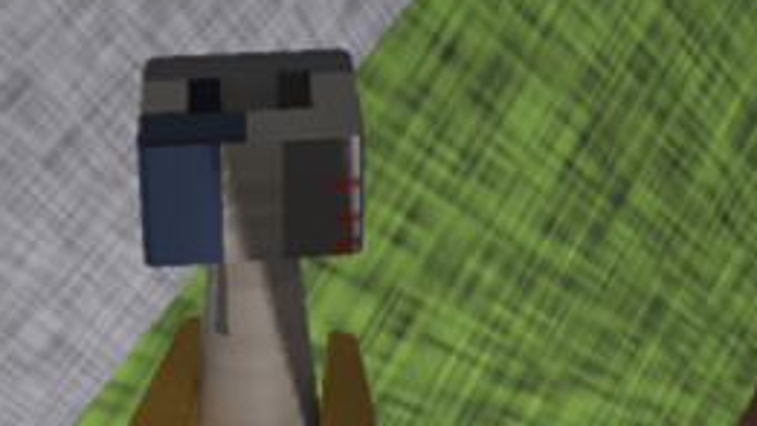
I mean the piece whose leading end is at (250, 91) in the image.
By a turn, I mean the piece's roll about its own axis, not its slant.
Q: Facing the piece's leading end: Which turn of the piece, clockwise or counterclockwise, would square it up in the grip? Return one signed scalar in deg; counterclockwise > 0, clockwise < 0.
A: -7
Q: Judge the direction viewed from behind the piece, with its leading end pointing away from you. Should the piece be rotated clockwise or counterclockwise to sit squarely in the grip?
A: Counterclockwise
